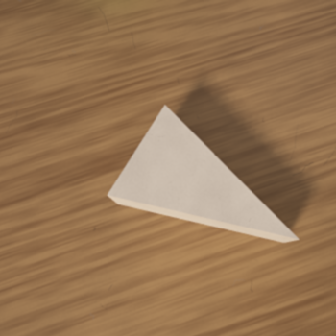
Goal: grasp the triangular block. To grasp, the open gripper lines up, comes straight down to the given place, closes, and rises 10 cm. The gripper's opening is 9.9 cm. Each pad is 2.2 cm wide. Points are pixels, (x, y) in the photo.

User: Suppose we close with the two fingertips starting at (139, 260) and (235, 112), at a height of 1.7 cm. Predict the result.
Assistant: It's held firmly, and lifts cleanly.
